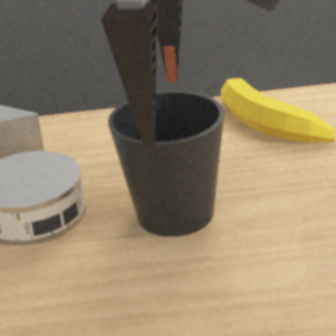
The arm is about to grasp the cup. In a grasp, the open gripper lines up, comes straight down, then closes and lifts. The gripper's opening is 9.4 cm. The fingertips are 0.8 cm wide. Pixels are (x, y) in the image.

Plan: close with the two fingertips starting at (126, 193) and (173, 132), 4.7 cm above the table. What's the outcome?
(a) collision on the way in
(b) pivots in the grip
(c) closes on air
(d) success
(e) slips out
d
